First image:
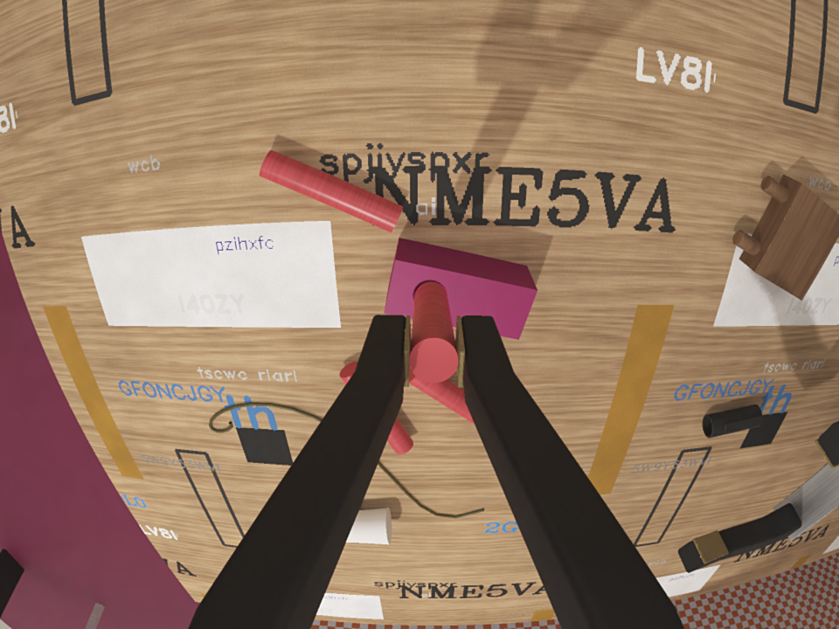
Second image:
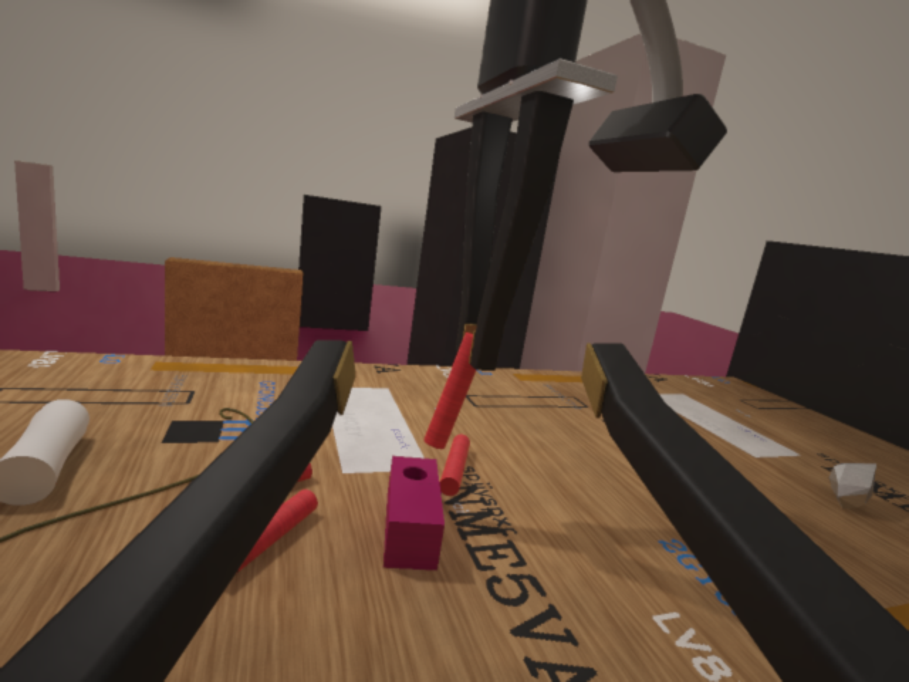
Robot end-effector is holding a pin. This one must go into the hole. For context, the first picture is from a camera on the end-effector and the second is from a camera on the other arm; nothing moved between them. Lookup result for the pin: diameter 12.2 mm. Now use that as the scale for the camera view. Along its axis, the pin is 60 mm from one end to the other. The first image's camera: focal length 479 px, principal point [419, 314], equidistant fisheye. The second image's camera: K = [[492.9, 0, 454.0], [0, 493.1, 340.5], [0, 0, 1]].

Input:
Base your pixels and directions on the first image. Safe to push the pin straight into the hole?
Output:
No. Swing the pin's back end 13° to the far side, pivoting on its tip. Move the pin 8.0 mm to the far side. Then guide it straight in.
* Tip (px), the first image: [431, 297]
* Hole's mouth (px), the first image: [429, 295]
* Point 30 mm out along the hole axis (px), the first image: [430, 335]
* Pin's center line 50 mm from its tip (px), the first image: [433, 346]
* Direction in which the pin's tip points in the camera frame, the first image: [0.01, -0.29, 0.96]
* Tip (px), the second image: [434, 443]
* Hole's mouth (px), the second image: [415, 472]
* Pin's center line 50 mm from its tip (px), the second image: [469, 356]
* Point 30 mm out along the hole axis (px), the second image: [422, 420]
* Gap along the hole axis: 17.2 mm
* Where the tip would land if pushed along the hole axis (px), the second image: [430, 472]
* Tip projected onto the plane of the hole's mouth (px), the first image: [430, 277]
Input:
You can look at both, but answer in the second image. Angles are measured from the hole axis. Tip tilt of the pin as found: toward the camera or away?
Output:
As found, the tip is tilted 4° toward the camera.
